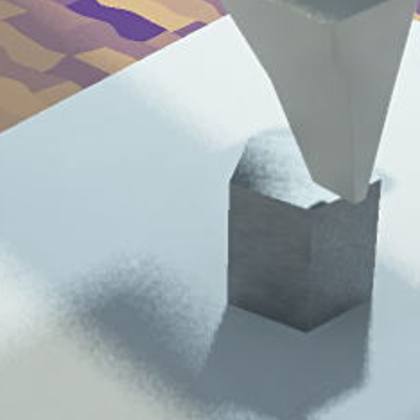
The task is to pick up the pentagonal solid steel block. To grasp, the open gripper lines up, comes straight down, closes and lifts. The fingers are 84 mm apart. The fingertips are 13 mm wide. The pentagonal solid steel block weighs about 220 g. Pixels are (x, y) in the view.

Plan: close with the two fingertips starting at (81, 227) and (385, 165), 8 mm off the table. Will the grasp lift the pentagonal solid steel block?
No.
